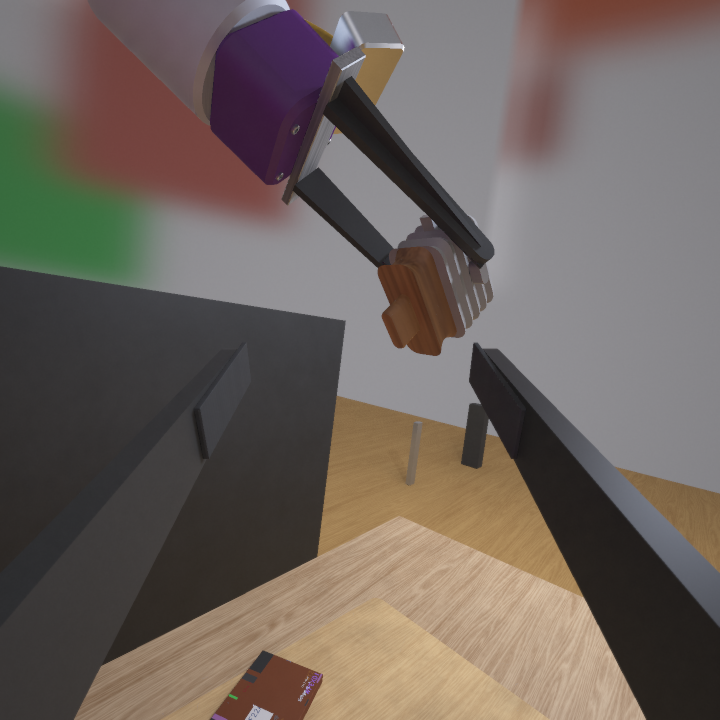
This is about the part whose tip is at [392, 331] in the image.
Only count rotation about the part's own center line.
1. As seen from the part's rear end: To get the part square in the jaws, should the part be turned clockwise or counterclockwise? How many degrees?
30.8° clockwise

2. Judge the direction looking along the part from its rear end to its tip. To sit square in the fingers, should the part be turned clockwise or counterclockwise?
Clockwise
